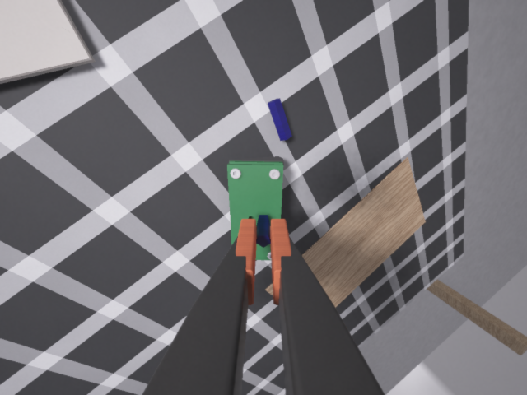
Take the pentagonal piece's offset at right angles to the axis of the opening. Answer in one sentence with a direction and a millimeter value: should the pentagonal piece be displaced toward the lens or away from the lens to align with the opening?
It should be displaced 4.3 mm away from the lens.
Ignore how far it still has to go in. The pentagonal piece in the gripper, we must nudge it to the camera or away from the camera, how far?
Away from the camera, 4.3 mm.
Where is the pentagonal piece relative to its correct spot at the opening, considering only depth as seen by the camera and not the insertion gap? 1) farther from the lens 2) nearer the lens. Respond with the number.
2
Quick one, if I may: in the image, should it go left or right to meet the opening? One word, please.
left
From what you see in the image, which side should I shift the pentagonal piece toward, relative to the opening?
The left
